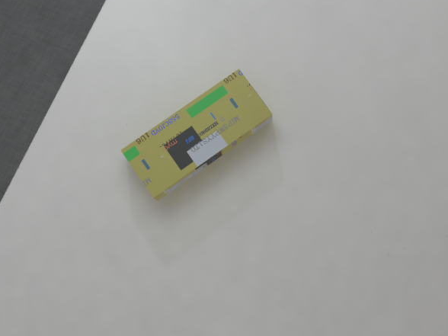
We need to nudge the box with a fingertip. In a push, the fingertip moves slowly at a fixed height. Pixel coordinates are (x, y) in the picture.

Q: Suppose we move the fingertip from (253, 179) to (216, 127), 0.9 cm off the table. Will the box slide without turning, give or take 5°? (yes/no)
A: no

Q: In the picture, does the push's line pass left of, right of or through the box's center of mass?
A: Right of it

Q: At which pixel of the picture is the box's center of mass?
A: (198, 134)

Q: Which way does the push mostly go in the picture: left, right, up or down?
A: up
